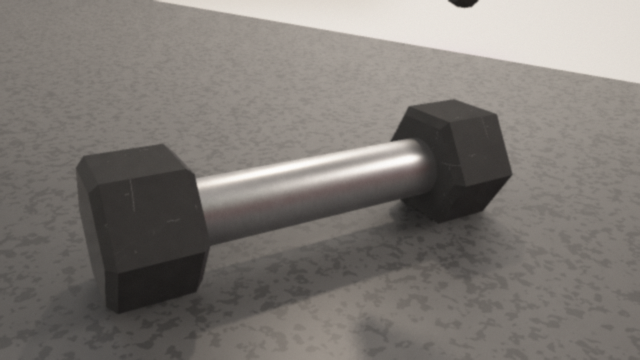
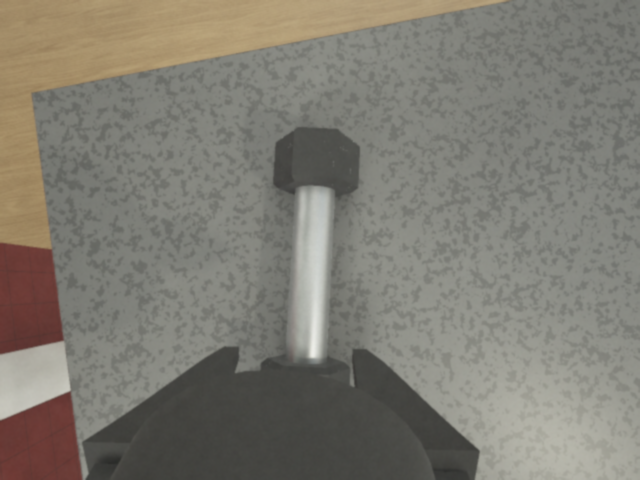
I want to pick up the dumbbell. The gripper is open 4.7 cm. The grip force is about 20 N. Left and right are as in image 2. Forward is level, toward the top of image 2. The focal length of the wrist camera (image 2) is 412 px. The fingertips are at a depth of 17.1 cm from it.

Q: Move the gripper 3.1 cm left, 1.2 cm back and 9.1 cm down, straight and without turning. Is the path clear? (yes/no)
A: no

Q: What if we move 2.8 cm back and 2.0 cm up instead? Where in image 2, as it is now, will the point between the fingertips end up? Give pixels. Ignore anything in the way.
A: [291, 443]

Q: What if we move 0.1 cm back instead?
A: [295, 356]

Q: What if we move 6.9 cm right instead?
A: [461, 353]

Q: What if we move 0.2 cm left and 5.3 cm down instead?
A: [298, 337]

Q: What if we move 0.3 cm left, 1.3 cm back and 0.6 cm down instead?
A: [290, 381]

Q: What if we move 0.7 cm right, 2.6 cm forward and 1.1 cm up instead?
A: [311, 290]

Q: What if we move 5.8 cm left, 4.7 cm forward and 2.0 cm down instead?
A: [177, 245]
